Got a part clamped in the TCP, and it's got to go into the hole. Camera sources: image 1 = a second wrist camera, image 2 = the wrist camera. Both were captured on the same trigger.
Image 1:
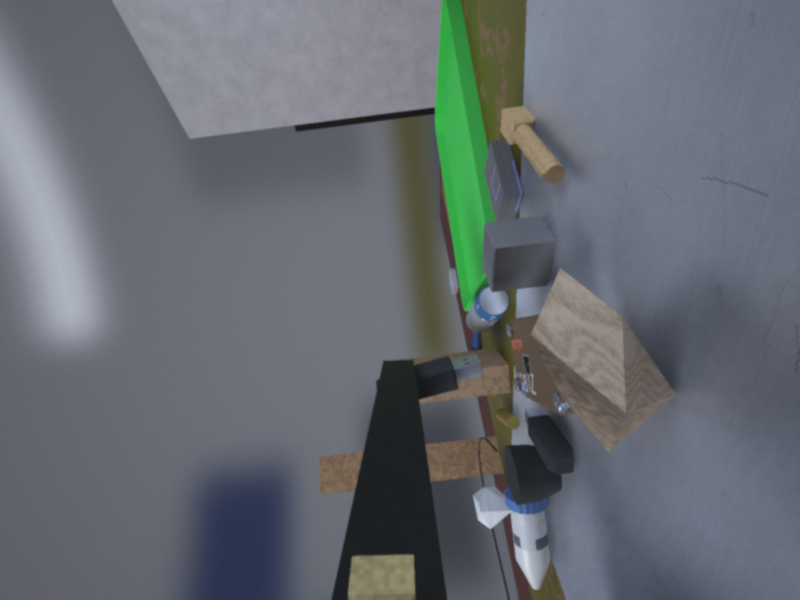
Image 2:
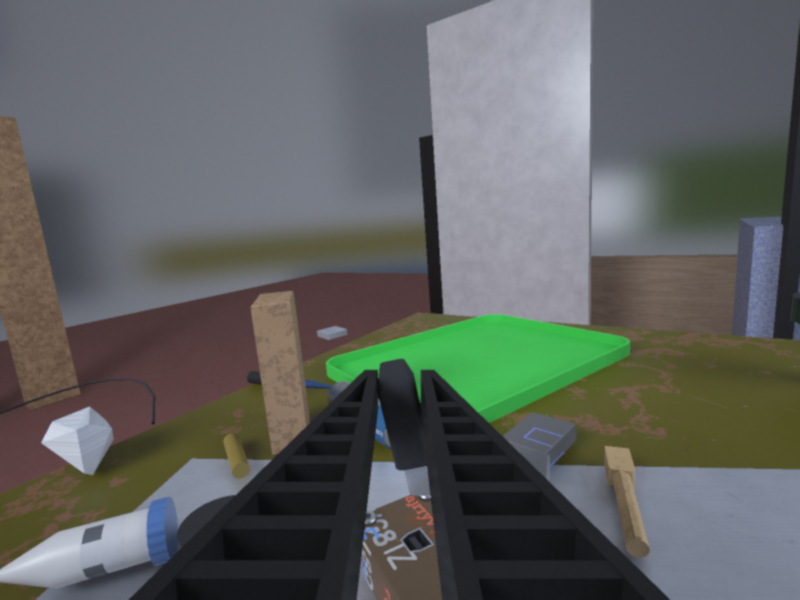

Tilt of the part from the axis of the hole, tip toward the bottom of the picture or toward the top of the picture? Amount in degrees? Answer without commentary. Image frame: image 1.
up, 8°

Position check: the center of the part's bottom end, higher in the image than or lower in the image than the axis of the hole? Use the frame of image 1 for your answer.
higher

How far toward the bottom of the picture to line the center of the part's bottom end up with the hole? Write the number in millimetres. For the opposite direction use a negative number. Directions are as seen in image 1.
2.4

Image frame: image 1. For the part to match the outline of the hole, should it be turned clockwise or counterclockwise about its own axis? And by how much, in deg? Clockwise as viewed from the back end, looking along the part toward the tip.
counterclockwise, 27°

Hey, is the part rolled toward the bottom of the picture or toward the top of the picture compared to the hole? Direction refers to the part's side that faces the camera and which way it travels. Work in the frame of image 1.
down

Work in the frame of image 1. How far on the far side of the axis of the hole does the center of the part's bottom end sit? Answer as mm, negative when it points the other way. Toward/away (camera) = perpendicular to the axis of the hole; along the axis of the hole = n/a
-1.7

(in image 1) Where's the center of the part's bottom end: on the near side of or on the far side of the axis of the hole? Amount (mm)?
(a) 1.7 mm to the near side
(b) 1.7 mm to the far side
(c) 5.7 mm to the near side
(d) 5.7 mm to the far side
a
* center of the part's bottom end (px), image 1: (480, 365)
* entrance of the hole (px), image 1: (527, 365)
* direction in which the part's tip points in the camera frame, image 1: [0.97, -0.26, -0.01]
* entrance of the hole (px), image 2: (415, 541)
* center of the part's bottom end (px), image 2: (420, 487)
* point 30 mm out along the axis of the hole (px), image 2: (409, 464)
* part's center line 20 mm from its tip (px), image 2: (408, 437)
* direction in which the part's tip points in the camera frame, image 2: [0.21, 0.95, 0.24]
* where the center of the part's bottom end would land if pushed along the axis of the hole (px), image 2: (424, 540)
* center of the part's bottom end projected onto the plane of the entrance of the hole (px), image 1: (527, 359)
